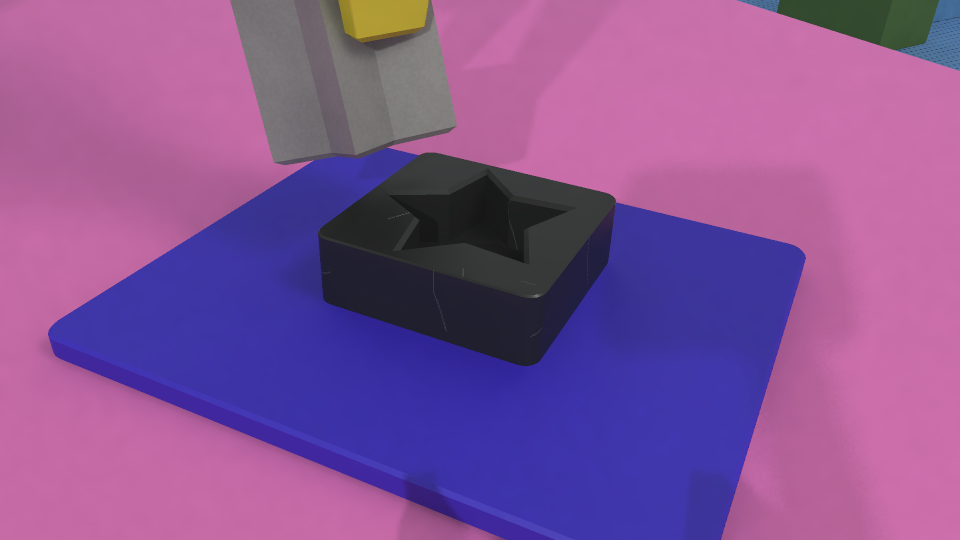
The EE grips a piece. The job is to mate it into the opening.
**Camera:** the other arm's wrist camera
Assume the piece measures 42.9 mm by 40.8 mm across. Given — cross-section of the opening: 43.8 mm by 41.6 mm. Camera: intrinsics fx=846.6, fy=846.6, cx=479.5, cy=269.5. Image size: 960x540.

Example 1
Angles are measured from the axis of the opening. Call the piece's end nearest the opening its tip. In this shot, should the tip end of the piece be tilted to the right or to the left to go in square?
It should be tilted to the left.
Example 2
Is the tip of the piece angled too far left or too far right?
Too far right
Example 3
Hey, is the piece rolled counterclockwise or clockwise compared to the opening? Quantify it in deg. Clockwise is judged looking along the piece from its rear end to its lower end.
Clockwise, 26.4 degrees
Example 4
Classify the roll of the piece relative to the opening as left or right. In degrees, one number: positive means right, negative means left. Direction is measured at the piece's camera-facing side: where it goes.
-26.4
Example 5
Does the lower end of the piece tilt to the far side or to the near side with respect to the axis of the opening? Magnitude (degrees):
Near side, 16.3 degrees
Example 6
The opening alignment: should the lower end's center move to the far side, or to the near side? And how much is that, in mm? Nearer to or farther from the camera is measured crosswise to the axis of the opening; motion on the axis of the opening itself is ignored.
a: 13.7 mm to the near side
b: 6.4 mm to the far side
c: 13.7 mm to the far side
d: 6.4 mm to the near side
a
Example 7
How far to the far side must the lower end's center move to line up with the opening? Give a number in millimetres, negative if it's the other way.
-13.7
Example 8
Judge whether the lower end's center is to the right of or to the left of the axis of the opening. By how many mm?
Left, 24.3 mm
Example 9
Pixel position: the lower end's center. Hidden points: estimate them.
[369, 145]
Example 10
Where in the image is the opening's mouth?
[473, 213]
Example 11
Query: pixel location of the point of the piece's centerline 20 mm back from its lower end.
[349, 59]
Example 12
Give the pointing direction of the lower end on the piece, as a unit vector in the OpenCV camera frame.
[0.19, 0.94, 0.28]
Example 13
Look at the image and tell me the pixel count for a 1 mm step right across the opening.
4.3
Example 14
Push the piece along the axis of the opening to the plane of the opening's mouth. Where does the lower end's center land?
[371, 186]
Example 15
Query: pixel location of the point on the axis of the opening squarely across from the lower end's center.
[475, 170]
